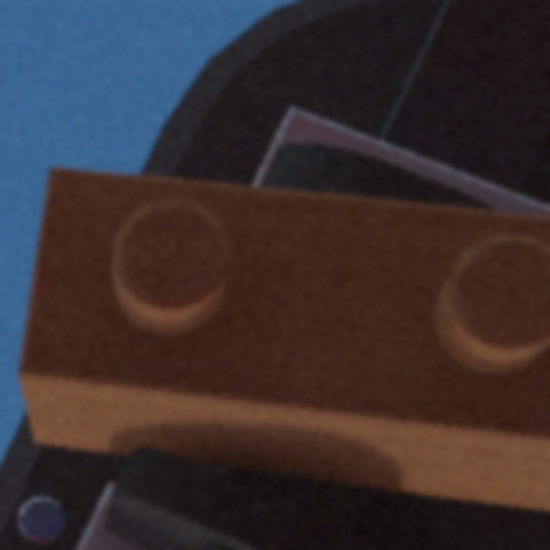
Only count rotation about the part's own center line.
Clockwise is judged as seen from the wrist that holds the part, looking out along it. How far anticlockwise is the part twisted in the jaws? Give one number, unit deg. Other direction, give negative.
-17

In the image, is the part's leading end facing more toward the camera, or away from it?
Toward
